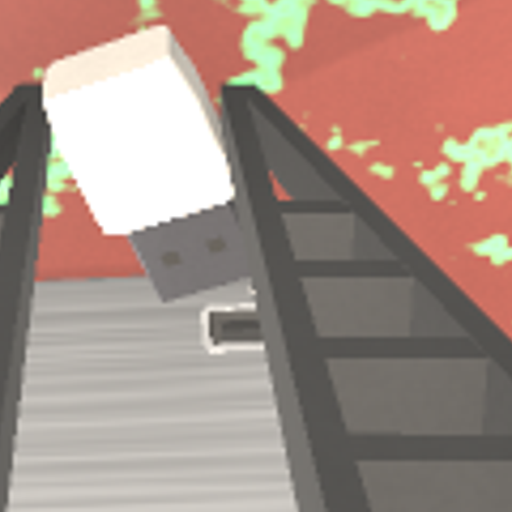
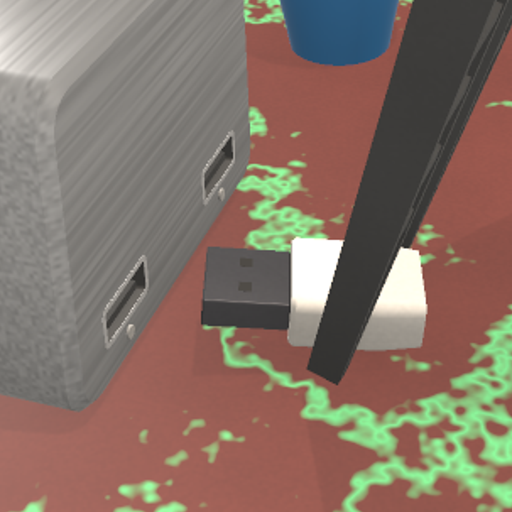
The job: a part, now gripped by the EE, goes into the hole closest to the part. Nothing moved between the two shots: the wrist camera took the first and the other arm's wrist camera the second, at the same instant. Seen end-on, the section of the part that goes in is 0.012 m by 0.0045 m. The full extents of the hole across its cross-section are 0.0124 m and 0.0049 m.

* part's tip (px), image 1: (211, 276)
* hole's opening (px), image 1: (262, 325)
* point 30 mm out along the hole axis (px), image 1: (259, 128)
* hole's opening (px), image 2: (126, 301)
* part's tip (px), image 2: (203, 284)
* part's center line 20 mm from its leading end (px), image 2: (346, 293)
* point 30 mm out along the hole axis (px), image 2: (334, 342)
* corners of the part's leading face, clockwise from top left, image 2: (207, 245), (205, 270), (200, 326), (202, 300)
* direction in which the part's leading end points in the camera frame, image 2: [-1.00, -0.07, -0.04]
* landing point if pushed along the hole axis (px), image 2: (142, 273)
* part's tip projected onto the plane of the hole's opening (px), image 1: (214, 331)
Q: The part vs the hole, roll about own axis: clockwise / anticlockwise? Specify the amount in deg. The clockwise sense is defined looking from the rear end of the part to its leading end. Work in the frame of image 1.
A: 0°
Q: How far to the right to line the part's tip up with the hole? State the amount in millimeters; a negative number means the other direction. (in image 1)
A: 5.6
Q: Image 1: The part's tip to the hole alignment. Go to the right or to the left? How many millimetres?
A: 5.6 mm right
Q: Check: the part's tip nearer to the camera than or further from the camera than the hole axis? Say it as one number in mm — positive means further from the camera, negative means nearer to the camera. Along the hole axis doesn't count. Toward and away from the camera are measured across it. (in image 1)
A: -0.9
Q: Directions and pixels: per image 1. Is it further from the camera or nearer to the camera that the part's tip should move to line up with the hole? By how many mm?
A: 0.9 mm further
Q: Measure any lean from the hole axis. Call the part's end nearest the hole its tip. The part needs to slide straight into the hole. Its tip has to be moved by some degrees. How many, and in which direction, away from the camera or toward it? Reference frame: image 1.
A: 5 degrees, away from the camera.
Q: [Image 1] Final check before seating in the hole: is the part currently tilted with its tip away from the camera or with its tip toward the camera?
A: It is tilted with its tip 5° toward the camera.
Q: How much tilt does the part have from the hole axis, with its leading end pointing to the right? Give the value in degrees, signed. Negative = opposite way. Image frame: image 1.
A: 19
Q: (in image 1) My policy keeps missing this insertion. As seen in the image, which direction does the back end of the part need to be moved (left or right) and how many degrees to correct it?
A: Right, 19 degrees
